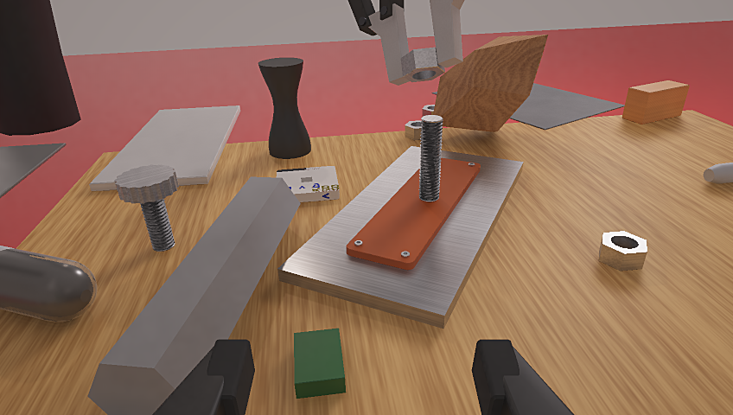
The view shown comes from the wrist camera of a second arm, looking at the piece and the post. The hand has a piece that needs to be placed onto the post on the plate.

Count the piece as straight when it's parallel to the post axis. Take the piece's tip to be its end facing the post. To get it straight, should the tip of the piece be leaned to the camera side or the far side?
Lean it 32° to the far side.
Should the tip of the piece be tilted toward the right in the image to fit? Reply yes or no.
no
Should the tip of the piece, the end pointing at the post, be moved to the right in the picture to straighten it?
No
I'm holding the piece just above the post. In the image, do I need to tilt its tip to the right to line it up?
No
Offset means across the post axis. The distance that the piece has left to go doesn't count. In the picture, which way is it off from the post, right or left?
left
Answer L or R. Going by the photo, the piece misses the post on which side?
L
